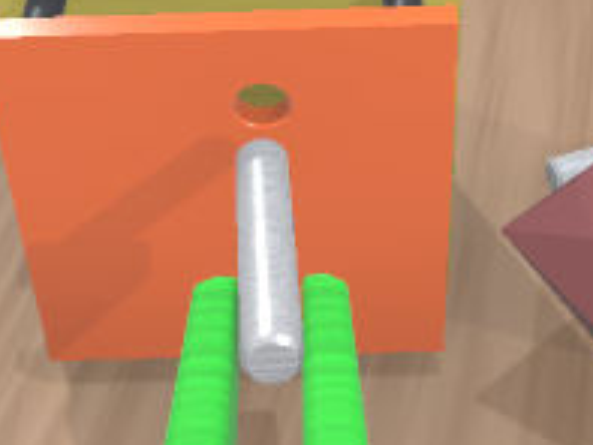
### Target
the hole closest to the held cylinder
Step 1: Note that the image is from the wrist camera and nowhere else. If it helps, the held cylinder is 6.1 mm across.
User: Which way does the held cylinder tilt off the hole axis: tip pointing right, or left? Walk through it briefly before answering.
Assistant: Tip at [261, 157]
30 mm back along its center line: [272, 351]
If it were straight, that would be at [256, 392]
The difference has a component of 14.3 px right
At about 10.45 px/mm, that's 14.3 / 10.45 = 1.4 mm
Its back end leans asin(1.4 / 30) = 3° that way, so its tip points left
Answer: Left
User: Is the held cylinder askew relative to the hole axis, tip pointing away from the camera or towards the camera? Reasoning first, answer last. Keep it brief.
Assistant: Tip at [261, 157]
30 mm back along its center line: [272, 351]
If it were straight, that would be at [256, 392]
The difference has a component of 36.0 px towards the camera
At about 6.33 px/mm, that's 36.0 / 6.33 = 5.7 mm
Its back end leans asin(5.7 / 30) = 11° that way, so its tip points away from the camera
Answer: Away
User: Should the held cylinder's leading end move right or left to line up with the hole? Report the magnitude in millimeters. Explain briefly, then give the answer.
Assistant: Tip at [261, 157], hole at [261, 106]
Gap along the axis ≈ 6.8 mm
Pushed straight in, it lands at [262, 115]
Its miss has a component of 0.7 px right
Scale that way ≈ 8.25 px/mm
Offset = 0.7 / 8.25 = 0.1 mm
Answer: 0.1 mm left
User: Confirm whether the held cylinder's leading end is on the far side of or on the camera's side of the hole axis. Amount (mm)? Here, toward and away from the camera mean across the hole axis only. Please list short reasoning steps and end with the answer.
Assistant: Tip at [261, 157], hole at [261, 106]
Gap along the axis ≈ 6.8 mm
Pushed straight in, it lands at [262, 115]
Its miss has a component of 8.7 px away from the camera
Scale that way ≈ 5.94 px/mm
Offset = 8.7 / 5.94 = 1.5 mm
Answer: 1.5 mm to the far side
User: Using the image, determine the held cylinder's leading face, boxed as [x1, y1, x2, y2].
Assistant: [240, 140, 282, 174]
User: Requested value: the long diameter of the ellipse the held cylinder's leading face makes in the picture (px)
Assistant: 42
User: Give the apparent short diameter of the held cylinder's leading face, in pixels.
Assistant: 34
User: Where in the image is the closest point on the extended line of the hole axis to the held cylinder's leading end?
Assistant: [261, 148]
